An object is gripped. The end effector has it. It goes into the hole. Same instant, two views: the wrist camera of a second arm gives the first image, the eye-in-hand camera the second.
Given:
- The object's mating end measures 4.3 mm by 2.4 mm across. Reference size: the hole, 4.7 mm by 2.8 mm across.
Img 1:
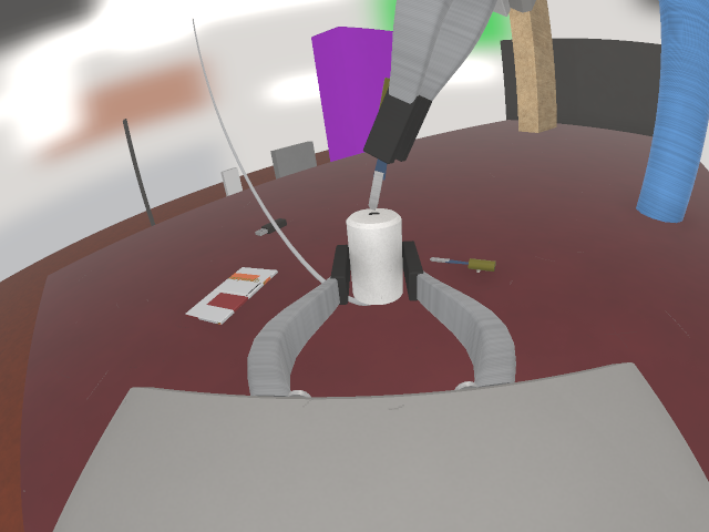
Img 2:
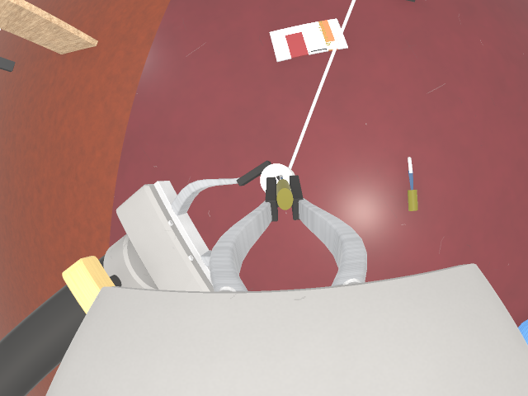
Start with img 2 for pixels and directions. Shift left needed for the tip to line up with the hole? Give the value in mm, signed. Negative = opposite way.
1
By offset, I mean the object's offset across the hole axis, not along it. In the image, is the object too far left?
No
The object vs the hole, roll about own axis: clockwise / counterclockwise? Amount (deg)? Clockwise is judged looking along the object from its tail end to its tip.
Hard to tell from this view: somewhere between 51 degrees clockwise and 12 degrees clockwise. I'd look again from closer, or from another side.
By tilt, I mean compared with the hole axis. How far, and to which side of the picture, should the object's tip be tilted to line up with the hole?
8° to the right
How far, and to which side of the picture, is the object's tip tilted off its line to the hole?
8° to the left
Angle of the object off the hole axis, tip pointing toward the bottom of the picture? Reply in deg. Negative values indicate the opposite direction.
-11
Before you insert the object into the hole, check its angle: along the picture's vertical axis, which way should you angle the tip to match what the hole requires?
Down
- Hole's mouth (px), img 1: [374, 213]
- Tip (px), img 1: [373, 209]
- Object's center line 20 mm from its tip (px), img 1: [381, 165]
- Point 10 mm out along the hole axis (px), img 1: [372, 191]
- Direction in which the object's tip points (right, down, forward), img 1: [-0.16, 0.88, 0.44]
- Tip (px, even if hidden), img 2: [281, 176]
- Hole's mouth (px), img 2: [279, 178]
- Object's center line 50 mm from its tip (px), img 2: [284, 195]
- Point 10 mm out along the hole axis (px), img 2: [277, 178]
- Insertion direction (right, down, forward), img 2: [0.18, -0.07, 0.98]
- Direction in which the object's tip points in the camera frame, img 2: [0.03, -0.27, 0.96]
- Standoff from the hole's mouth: 1 mm
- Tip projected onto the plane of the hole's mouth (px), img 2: [281, 176]
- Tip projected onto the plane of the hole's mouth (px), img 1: [373, 212]
